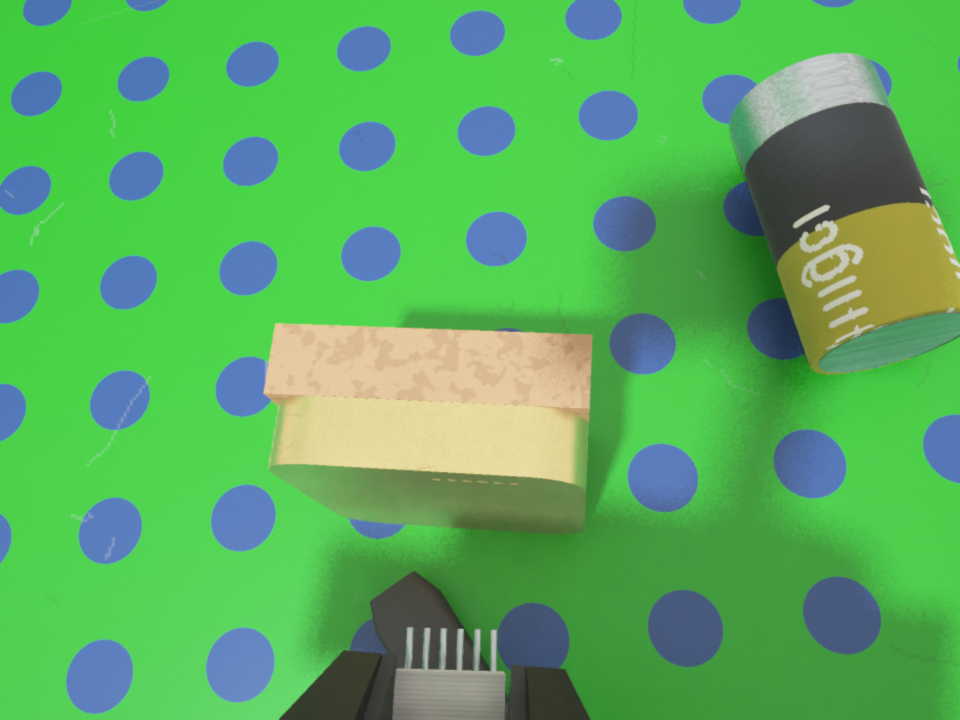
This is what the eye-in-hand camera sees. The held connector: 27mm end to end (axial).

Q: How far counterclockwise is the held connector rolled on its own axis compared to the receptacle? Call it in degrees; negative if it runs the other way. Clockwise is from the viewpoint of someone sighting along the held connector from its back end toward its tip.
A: -6

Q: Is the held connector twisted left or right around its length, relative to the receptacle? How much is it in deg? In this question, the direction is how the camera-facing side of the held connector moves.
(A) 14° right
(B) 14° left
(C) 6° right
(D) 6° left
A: C

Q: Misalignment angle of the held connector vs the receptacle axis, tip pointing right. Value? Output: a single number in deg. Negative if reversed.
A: -3

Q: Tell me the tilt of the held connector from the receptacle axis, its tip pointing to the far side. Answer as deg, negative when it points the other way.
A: 1

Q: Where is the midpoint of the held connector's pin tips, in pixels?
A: [452, 628]

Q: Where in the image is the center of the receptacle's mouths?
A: [474, 481]

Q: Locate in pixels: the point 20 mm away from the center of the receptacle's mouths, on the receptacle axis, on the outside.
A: [463, 611]

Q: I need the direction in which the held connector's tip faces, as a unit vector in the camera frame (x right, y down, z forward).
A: [0.03, -0.94, 0.35]

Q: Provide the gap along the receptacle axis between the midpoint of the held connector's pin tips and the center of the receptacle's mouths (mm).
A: 23

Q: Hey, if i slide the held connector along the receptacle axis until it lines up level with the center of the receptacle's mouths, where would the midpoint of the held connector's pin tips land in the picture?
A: [465, 481]
